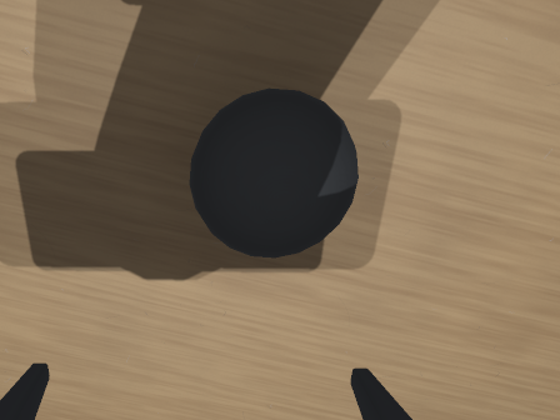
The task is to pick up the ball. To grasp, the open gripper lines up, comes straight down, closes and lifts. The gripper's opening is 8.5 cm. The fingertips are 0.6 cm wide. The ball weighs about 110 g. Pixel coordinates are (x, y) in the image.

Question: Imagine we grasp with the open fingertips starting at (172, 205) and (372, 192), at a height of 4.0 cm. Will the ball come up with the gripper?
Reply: Yes
